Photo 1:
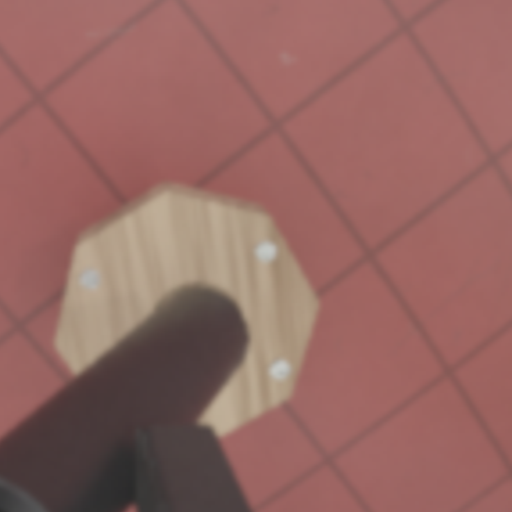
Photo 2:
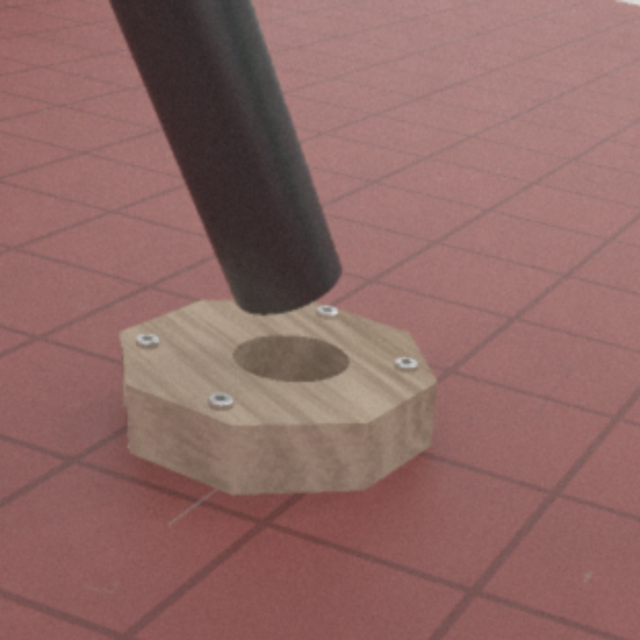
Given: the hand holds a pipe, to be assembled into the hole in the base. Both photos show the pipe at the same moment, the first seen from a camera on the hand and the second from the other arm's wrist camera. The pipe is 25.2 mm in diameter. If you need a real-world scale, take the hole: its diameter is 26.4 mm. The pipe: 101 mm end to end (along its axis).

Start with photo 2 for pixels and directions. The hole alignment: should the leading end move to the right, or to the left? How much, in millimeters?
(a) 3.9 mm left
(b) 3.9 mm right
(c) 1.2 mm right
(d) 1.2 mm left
c
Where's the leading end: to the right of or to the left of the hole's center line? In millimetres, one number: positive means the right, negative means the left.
-1.2
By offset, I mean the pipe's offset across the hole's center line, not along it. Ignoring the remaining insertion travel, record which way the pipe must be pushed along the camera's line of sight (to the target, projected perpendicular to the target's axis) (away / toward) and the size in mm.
Toward, 3.6 mm
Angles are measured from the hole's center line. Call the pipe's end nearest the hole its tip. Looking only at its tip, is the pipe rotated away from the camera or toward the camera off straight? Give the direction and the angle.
Away from the camera, 10°
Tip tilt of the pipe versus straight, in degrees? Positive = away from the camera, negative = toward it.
+10°
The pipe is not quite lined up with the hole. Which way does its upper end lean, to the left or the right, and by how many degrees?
To the left, 20°
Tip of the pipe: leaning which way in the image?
Right
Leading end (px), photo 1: (202, 335)
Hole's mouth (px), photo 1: (196, 328)
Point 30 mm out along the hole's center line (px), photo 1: (204, 369)
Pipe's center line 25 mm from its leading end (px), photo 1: (167, 371)
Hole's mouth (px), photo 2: (291, 357)
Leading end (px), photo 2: (288, 282)
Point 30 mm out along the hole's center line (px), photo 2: (294, 226)
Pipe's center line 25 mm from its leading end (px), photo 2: (248, 178)
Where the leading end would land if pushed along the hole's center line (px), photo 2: (286, 351)
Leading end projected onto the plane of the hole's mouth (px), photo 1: (198, 315)
